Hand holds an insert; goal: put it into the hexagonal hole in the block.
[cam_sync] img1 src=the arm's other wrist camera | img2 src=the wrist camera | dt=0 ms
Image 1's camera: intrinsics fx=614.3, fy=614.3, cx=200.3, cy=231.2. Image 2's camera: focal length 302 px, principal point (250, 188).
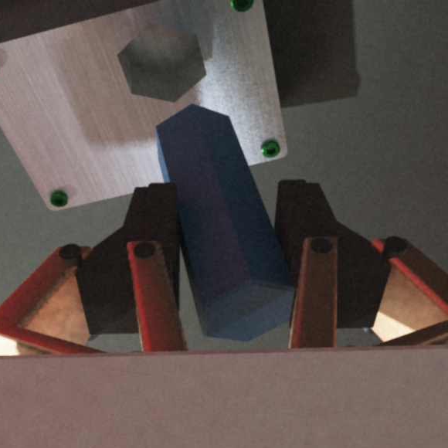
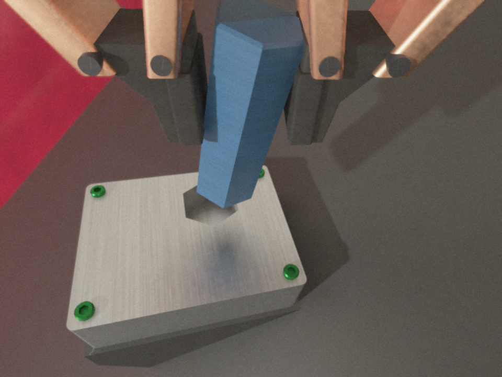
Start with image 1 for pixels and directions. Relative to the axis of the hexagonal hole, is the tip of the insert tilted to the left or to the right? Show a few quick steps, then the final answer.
Tip at (192, 136)
50 mm back along its center line: (237, 276)
If it were straight, that would be at (209, 273)
The difference has a component of 27.4 px to the right
At about 4.48 px/mm, that's 27.4 / 4.48 = 6.1 mm
Its rear end leans asin(6.1 / 50) = 7° that way, so its tip points to the left
Answer: Left
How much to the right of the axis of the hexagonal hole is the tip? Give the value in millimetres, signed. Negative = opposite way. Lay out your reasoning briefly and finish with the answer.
Tip at (192, 136), hexagonal hole at (162, 65)
Gap along the axis ≈ 23.2 mm
Pushed straight in, it lands at (186, 89)
Its miss has a component of 21.1 px to the right
Scale that way ≈ 3.35 px/mm
Offset = 21.1 / 3.35 = 6.3 mm
Answer: 6.3
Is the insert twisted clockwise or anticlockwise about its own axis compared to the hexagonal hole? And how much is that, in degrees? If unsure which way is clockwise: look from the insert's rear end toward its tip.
Clockwise, 12 deg
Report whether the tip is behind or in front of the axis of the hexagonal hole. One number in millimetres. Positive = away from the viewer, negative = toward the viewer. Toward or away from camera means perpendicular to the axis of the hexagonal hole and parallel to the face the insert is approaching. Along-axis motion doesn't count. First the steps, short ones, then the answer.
Image 1: tip at (192, 136), hexagonal hole at (162, 65)
Image 2: tip at (224, 184), hexagonal hole at (210, 201)
Let g be the gap along the axis, d the offset away from image 1's camera, and s the offset to the right in image 1
s ≈ 6.3 mm
In image 1 it looks 19.6 mm out along the axis: 0.51 g + 0.86 d - 0.03 s = 19.6
In image 2 it looks 6.5 mm out along the axis: 0.6 g - 0.8 d - 0.05 s = 6.5
Solving: g = 23.5 mm, d = 9.1 mm
Answer: 9.1
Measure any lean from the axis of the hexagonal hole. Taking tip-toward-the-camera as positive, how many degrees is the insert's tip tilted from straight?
3 degrees
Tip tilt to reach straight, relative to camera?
3° away from the camera.
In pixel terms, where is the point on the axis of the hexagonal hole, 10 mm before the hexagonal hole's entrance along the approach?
(164, 83)
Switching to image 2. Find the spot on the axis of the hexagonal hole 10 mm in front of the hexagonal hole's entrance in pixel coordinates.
(209, 187)
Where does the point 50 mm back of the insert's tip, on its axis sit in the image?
(251, 63)
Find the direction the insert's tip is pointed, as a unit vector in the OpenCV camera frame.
[-0.20, 0.60, 0.78]
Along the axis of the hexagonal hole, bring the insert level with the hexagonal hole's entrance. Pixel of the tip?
(224, 218)
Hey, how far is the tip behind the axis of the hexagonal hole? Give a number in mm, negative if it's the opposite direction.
-9.3
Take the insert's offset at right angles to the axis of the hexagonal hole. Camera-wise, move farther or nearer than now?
Farther
